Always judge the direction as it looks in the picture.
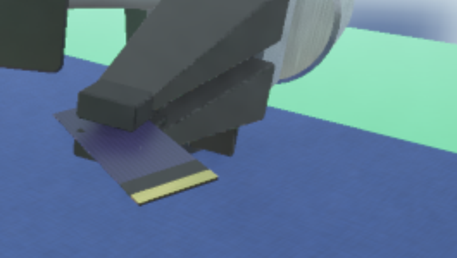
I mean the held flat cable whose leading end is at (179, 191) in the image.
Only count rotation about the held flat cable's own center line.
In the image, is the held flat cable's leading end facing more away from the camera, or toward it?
toward
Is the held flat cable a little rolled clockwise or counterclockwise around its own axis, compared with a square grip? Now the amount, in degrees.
13 deg counterclockwise
